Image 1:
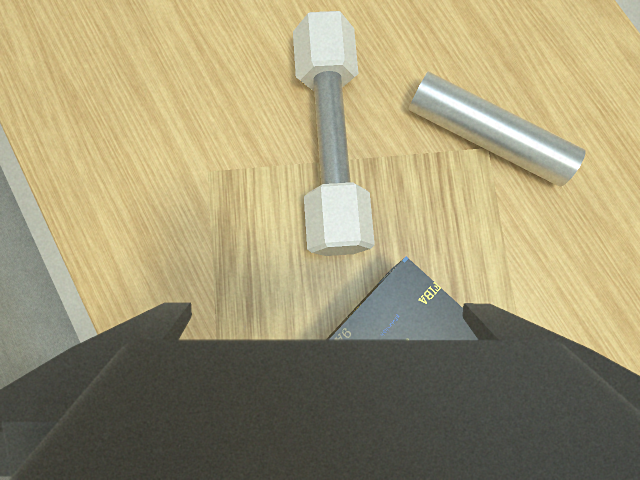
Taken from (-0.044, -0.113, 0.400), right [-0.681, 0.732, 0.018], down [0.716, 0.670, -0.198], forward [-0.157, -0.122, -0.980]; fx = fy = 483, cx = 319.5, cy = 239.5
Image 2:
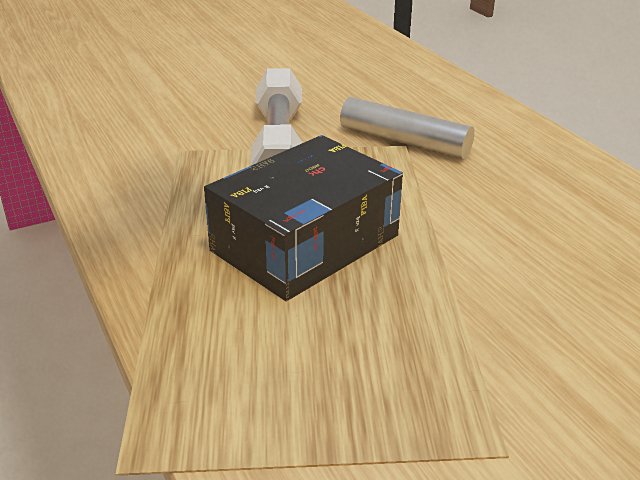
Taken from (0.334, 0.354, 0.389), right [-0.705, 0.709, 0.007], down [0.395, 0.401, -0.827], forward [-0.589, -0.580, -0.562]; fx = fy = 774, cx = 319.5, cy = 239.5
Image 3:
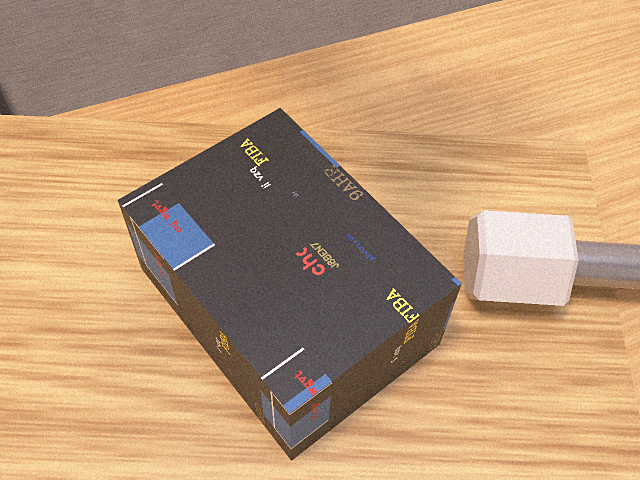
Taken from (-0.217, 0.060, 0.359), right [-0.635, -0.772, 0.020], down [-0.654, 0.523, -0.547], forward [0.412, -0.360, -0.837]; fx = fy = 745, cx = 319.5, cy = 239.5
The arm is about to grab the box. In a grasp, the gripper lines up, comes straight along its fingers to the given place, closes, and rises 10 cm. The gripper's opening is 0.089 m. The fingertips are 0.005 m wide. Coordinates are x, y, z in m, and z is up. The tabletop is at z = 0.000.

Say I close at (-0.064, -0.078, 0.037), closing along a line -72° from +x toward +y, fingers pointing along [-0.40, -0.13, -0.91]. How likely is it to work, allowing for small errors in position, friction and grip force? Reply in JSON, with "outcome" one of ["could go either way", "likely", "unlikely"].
{"outcome": "unlikely"}
